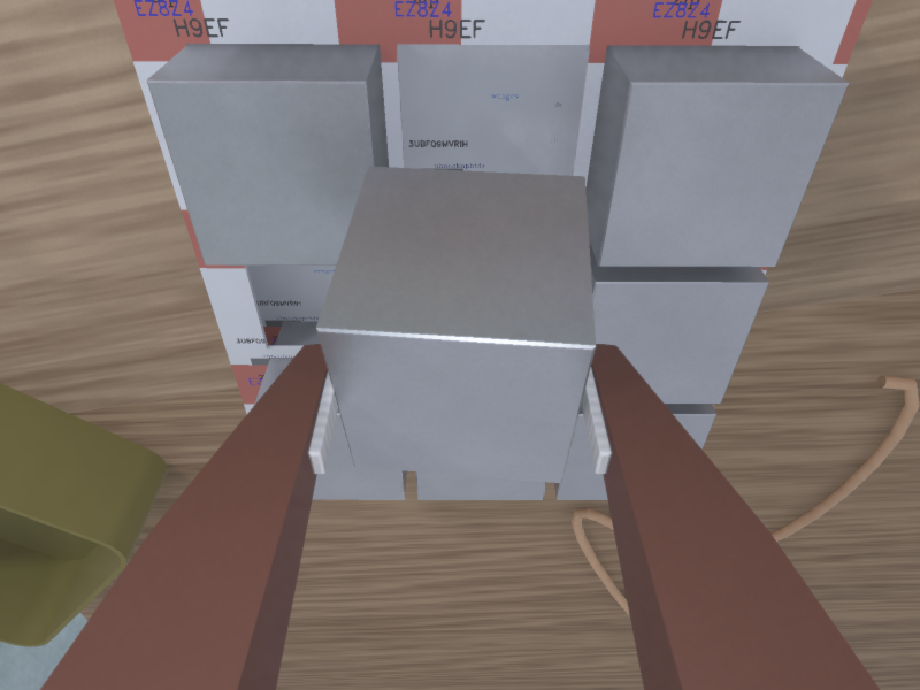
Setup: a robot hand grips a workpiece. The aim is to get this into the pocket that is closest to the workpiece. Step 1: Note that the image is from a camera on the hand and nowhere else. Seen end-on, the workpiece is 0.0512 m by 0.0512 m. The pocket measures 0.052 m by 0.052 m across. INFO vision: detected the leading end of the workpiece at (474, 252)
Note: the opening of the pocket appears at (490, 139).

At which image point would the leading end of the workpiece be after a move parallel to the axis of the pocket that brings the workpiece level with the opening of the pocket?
(472, 189)
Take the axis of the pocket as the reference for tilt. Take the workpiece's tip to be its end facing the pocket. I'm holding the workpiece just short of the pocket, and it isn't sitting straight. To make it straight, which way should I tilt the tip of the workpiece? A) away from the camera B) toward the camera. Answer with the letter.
A
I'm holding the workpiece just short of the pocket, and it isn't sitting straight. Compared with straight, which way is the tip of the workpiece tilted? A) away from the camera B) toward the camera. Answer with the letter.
B
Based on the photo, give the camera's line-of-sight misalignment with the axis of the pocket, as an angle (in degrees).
22°
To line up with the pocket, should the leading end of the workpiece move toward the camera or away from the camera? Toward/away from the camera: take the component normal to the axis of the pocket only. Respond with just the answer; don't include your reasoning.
Toward
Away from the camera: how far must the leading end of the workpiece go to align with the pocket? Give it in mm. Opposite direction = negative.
-15.7
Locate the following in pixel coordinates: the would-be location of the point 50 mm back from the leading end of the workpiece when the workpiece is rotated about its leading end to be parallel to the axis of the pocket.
(478, 382)
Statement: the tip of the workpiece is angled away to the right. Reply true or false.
true
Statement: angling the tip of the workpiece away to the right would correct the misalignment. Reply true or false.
false
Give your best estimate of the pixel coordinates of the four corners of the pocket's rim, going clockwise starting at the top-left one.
(396, 44), (590, 45), (567, 218), (406, 217)
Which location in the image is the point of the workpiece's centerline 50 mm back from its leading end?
(456, 405)
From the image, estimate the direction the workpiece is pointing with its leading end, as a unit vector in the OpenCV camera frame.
[0.09, -0.76, 0.64]
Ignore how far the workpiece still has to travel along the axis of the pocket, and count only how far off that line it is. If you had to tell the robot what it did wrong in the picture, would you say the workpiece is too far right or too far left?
I'd say it's too far left.
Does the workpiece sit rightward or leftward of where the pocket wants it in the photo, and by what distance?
Leftward, 6.3 mm
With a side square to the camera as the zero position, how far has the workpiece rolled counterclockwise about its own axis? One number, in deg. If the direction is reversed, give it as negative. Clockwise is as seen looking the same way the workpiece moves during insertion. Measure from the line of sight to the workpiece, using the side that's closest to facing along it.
4
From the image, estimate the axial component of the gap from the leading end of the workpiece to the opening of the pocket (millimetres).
36.6 mm
